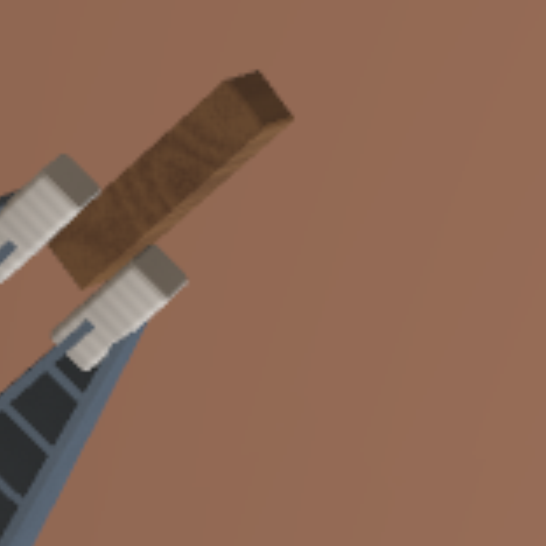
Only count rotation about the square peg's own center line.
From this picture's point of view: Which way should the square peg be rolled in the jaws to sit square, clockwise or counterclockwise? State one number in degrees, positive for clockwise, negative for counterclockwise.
-12.6
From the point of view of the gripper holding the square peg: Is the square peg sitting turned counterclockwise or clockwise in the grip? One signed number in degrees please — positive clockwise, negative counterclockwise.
-12.6
